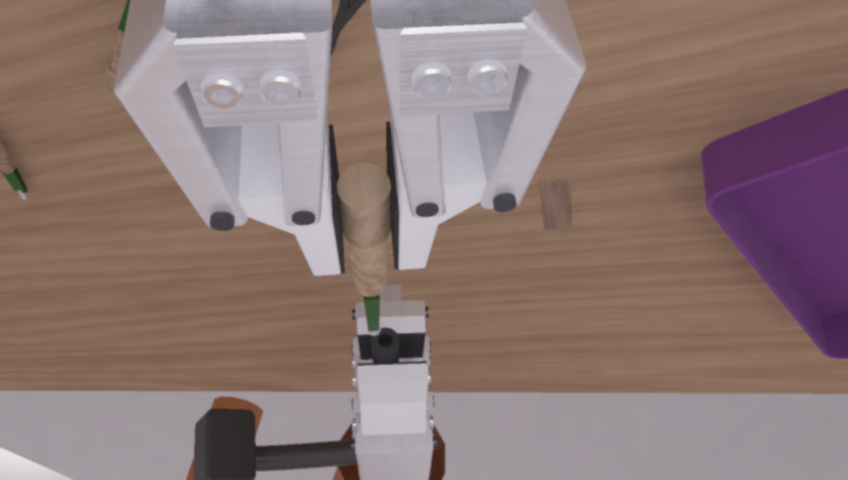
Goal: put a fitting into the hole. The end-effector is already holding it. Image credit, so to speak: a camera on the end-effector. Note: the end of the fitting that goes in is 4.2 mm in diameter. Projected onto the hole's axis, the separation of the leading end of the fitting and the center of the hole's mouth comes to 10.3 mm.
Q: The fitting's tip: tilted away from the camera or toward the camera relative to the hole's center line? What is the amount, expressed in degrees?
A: 0°
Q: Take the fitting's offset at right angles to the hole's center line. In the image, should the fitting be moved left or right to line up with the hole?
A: Right
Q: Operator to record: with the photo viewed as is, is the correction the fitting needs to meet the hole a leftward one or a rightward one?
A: Rightward
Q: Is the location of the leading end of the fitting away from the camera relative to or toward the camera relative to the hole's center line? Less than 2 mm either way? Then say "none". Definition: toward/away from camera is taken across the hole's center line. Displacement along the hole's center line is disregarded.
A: none
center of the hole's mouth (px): (385, 339)
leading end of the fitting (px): (373, 329)
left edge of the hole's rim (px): (377, 340)
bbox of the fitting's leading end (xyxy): [367, 323, 380, 335]
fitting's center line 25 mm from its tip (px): (371, 295)
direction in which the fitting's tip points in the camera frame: [-0.03, 0.51, 0.86]
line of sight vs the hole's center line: 22°
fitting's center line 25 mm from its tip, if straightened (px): (371, 295)
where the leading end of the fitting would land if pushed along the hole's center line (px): (374, 341)
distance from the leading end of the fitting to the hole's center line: 4 mm
